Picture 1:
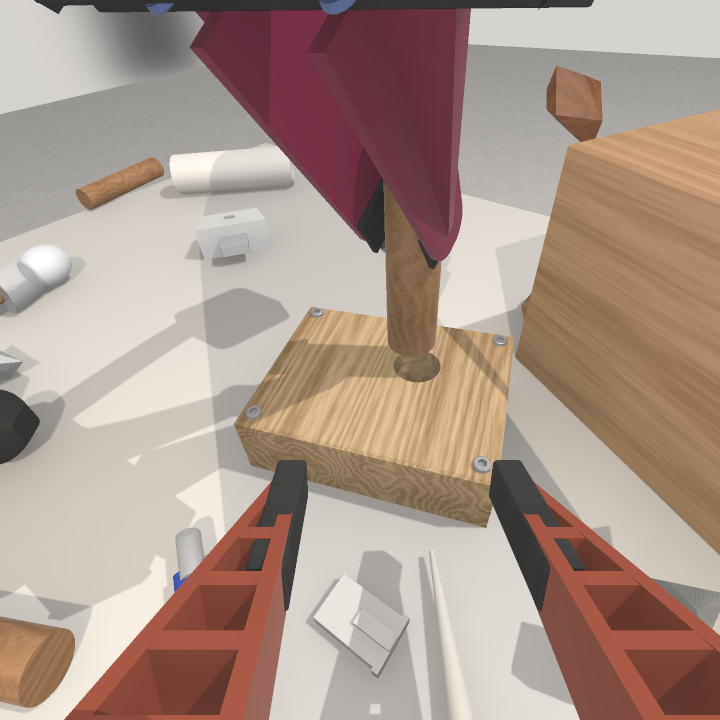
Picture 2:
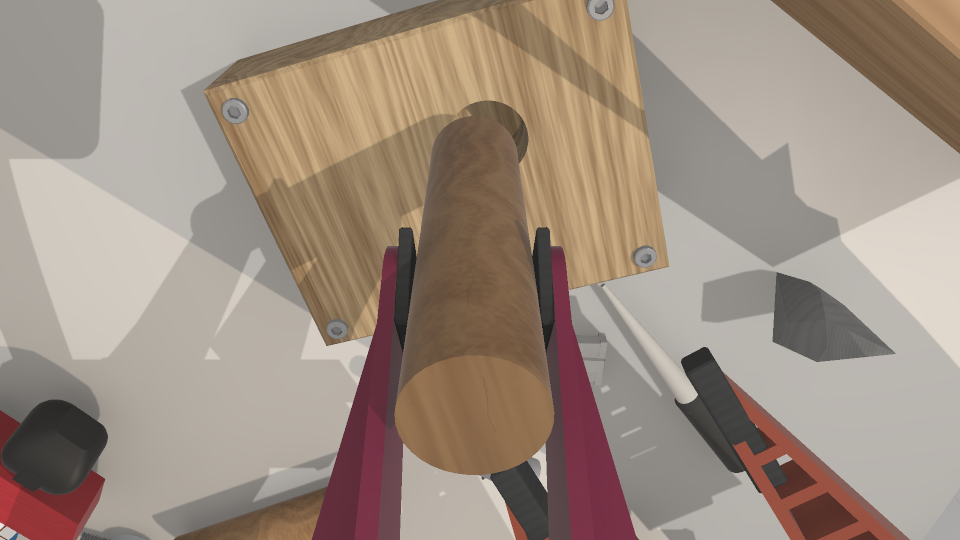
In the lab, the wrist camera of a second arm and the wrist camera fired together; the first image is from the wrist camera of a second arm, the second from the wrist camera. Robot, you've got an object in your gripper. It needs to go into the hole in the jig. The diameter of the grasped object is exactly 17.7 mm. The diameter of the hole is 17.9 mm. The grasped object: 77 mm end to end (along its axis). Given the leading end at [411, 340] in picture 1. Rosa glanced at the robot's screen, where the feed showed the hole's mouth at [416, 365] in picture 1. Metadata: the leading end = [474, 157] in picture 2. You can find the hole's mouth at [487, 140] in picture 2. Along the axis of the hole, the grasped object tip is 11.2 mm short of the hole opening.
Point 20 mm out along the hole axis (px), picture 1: [418, 324]
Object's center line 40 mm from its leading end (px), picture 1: [413, 241]
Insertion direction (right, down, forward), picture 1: [0.06, 0.72, 0.69]
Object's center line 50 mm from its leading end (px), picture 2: [474, 288]
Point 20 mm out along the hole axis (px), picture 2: [489, 177]
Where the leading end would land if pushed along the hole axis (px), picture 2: [474, 138]
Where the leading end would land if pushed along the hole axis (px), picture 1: [410, 362]

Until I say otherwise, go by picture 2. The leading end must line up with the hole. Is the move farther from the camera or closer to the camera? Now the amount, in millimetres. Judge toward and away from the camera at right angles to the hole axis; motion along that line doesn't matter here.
Farther, 0.6 mm

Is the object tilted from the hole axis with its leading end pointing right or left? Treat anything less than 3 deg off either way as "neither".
neither
